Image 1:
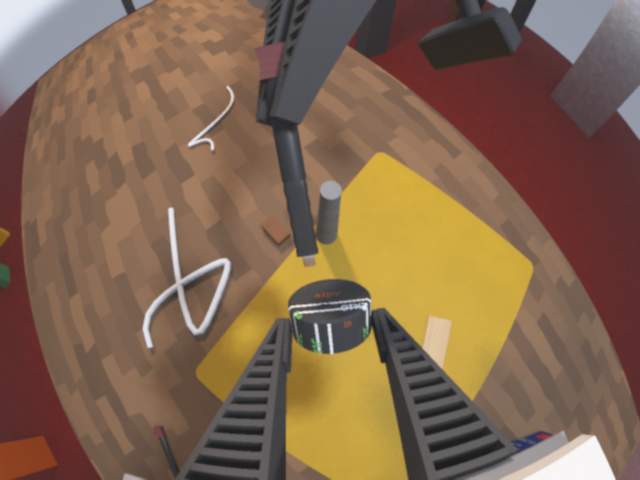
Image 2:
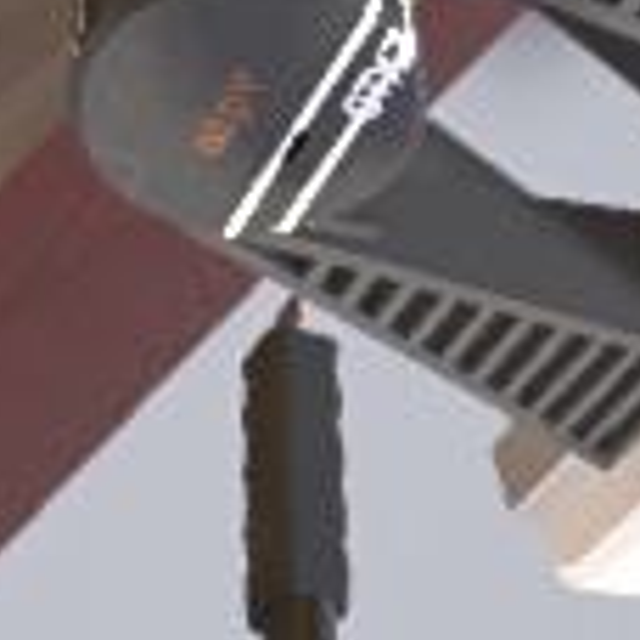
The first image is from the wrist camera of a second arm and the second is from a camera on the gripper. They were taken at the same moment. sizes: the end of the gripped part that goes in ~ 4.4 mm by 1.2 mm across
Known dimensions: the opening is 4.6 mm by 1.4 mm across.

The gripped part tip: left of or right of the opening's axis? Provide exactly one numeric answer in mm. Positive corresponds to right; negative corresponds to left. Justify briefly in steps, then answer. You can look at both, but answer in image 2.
Tip at (288, 306), opening at (295, 146)
Gap along the axis ≈ 17.5 mm
Pushed straight in, it lands at (281, 174)
Its miss has a component of 16.0 px left
Scale that way ≈ 10.22 px/mm
Offset = 16.0 / 10.22 = 1.6 mm
So: -1.6
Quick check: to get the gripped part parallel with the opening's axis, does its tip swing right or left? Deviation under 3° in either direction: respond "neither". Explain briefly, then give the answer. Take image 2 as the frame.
Tip at (288, 306)
30 mm back along its center line: (297, 600)
If it were straight, that would be at (302, 589)
The difference has a component of 5.7 px left
At about 12.53 px/mm, that's 5.7 / 12.53 = 0.5 mm
Its tail end leans asin(0.5 / 30) = 1° that way, so its tip points right
So: neither
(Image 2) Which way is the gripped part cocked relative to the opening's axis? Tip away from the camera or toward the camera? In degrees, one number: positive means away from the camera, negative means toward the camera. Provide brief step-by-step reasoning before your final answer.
Tip at (288, 306)
30 mm back along its center line: (297, 600)
If it were straight, that would be at (302, 589)
The difference has a component of 11.8 px away from the camera
At about 6.68 px/mm, that's 11.8 / 6.68 = 1.8 mm
Its tail end leans asin(1.8 / 30) = 3° that way, so its tip points toward the camera
So: -3
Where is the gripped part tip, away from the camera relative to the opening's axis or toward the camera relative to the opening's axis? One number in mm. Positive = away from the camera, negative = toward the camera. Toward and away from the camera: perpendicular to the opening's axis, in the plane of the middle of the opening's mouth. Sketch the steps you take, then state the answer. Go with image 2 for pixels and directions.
Image 2: tip at (288, 306), opening at (295, 146)
Image 1: tip at (310, 266), opening at (325, 304)
Let g be the gap along the axis, d the offset away from image 2's camera, and s the offset to the right in image 2
s ≈ -1.6 mm
In image 2 it looks 14.4 mm out along the axis: 0.67 g + 0.75 d + 0.01 s = 14.4
In image 1 it looks 14.6 mm out along the axis: 0.84 g - 0.25 d - 0.47 s = 14.6
Solving: g = 17.5 mm, d = 3.6 mm
So: +3.6
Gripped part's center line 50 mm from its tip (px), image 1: (284, 126)
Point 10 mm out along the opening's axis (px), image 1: (322, 282)
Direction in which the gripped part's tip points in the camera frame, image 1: [0.16, 0.93, 0.34]
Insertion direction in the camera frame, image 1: [0.10, 0.94, 0.33]
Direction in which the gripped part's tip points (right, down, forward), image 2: [0.00, -0.82, 0.57]
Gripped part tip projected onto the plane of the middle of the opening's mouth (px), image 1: (315, 306)
